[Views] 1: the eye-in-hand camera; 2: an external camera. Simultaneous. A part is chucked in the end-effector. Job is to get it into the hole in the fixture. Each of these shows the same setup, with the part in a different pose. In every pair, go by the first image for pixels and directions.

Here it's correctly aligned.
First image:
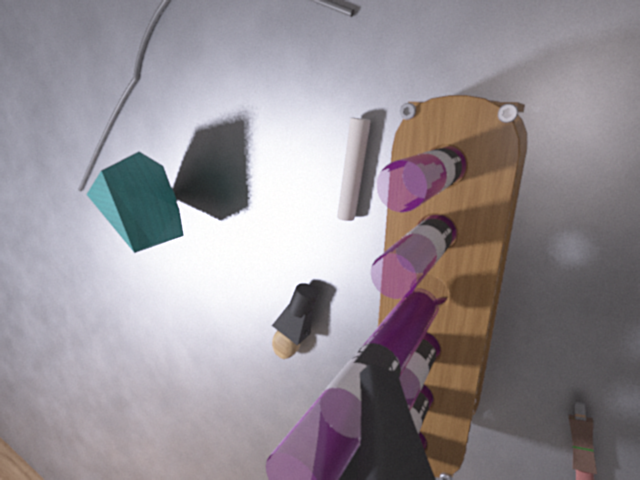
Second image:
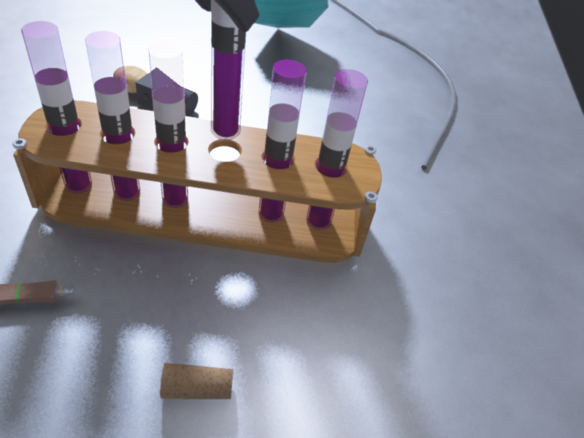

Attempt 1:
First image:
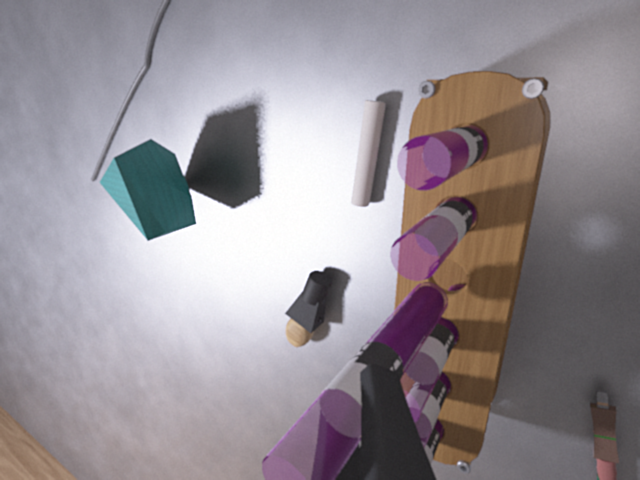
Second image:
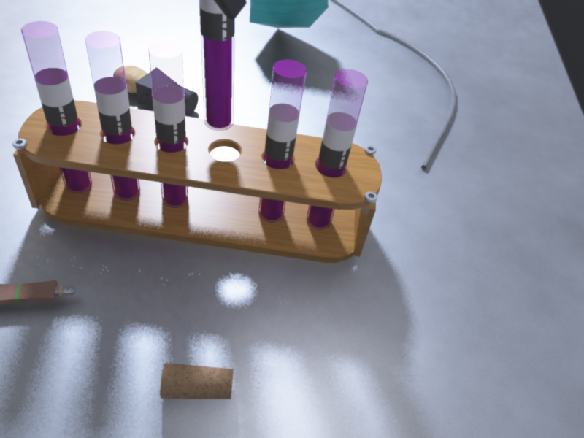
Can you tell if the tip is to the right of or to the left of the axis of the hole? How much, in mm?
Left, 2.5 mm
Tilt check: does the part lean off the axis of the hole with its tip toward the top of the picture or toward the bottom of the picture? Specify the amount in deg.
Up, 2°
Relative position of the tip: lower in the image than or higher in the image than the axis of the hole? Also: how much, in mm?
Lower, 3.5 mm
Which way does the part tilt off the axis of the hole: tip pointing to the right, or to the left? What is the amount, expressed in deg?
Right, 2°
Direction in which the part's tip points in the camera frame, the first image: [0.55, -0.31, 0.78]
